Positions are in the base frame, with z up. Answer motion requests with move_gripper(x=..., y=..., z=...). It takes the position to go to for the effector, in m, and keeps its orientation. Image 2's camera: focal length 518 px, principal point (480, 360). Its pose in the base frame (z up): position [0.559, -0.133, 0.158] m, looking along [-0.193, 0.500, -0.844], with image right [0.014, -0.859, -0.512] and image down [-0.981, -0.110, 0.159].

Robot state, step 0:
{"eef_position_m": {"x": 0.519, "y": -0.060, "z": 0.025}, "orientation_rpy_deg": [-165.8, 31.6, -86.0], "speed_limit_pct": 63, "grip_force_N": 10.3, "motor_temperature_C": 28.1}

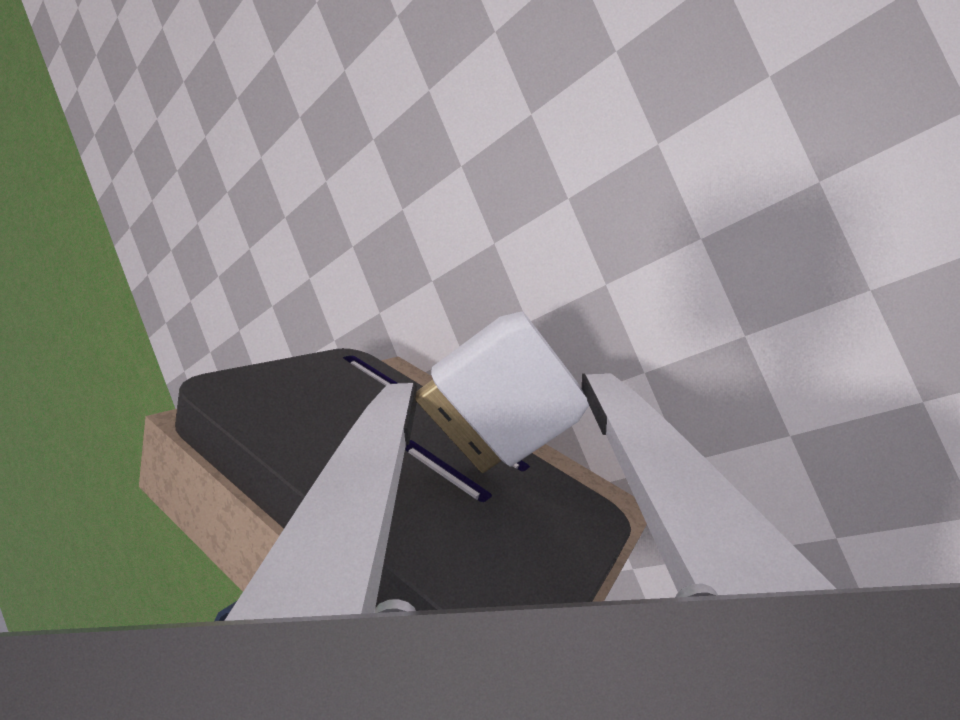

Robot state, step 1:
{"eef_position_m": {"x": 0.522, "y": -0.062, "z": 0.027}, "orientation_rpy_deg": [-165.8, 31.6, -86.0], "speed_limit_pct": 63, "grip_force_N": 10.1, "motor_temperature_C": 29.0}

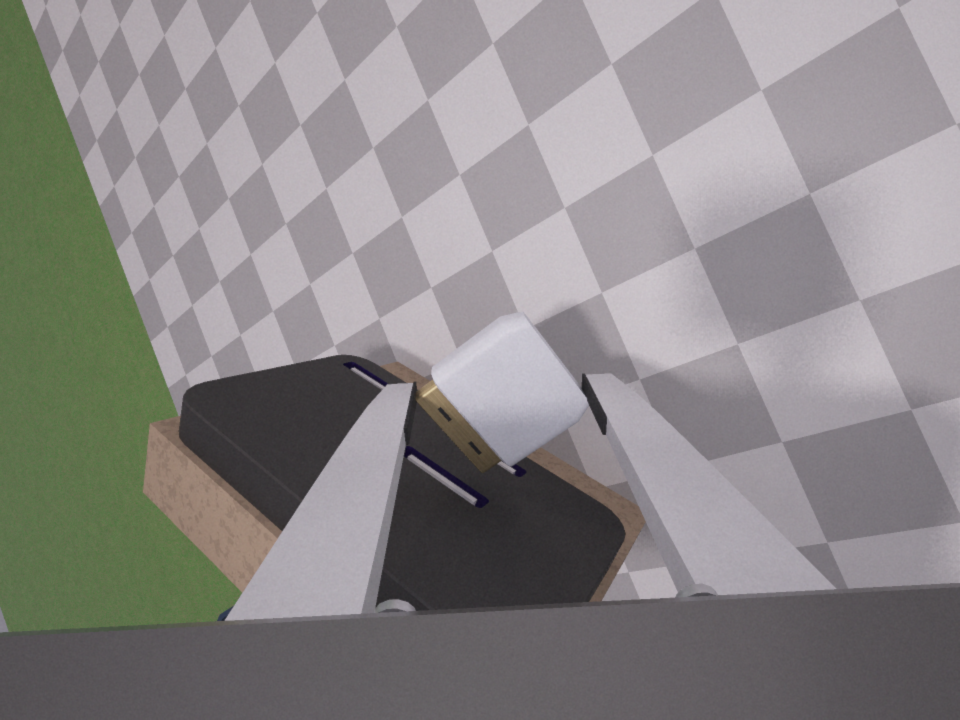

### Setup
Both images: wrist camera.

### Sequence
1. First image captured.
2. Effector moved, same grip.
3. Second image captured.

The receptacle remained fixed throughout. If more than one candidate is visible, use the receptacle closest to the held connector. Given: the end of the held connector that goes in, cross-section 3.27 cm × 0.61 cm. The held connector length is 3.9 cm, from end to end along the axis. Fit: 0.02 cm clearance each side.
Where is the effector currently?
{"x": 0.522, "y": -0.062, "z": 0.027}
